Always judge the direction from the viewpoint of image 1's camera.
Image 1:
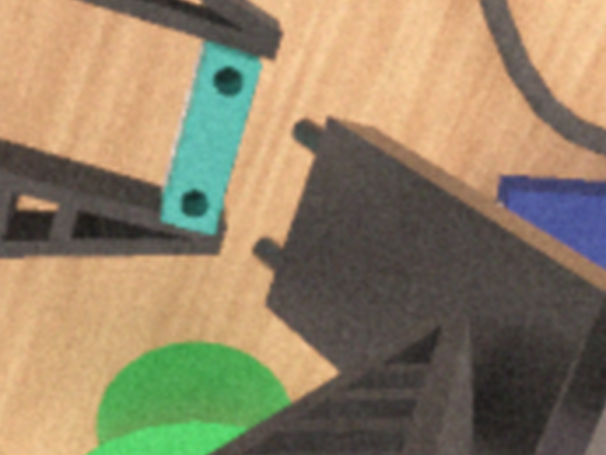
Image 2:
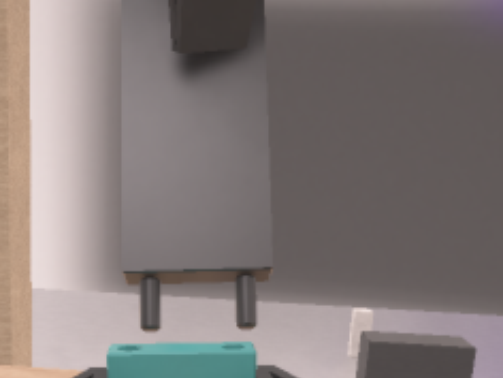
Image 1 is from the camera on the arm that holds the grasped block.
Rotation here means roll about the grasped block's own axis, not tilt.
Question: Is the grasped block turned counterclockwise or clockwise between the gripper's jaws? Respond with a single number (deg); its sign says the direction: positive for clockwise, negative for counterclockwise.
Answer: 29
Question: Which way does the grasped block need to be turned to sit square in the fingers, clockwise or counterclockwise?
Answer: Counterclockwise
